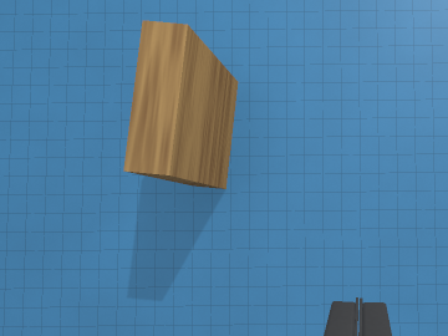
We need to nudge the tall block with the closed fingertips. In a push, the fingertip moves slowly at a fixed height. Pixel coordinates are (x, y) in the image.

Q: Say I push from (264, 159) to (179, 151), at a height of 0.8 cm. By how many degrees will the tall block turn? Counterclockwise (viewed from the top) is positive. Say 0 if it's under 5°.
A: -54
